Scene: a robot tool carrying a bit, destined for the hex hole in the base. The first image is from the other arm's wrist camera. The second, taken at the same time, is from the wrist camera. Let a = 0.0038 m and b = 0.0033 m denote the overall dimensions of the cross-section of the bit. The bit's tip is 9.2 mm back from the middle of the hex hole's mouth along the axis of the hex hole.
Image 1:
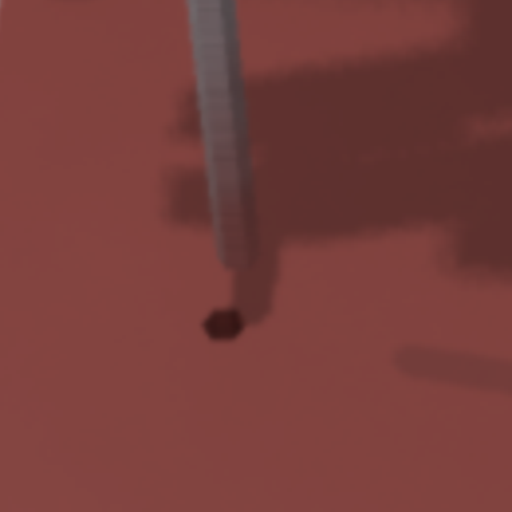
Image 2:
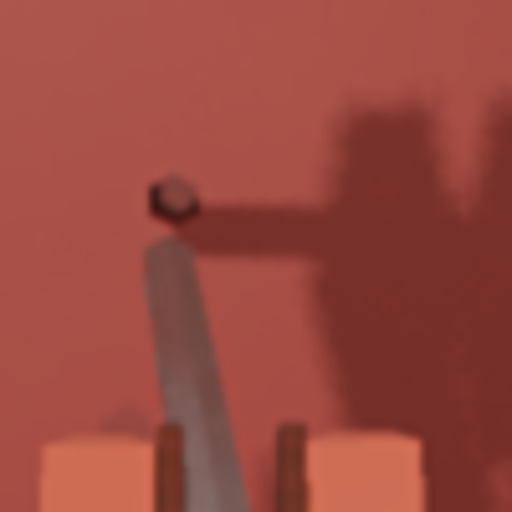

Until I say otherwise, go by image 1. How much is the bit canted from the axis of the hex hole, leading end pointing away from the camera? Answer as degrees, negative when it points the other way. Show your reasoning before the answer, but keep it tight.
Leading end at [238, 257]
20 mm back along its center line: [220, 84]
If it were straight, that would be at [219, 94]
The difference has a component of 10.5 px away from the camera
At about 8.8 px/mm, that's 10.5 / 8.8 = 1.2 mm
Its back end leans asin(1.2 / 20) = 3° that way, so its leading end points towards the camera
=> -3

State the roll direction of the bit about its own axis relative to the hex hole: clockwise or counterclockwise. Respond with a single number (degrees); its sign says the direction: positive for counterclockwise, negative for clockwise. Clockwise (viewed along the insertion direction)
-1
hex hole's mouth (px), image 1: [224, 324]
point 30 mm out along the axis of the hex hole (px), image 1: [193, 85]
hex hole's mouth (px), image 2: [173, 201]
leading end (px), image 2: [168, 261]
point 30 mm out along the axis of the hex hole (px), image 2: [165, 311]
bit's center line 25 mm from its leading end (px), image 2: [186, 362]
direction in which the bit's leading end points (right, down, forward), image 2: [-0.06, -0.29, 0.96]
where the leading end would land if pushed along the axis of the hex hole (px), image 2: [170, 230]
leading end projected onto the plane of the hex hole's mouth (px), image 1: [247, 327]

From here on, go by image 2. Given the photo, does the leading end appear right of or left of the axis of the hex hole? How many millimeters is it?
0.2 mm left

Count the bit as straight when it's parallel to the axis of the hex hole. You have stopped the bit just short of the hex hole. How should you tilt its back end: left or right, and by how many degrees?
Left, 3°

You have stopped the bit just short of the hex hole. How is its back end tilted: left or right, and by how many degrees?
Right, 3°
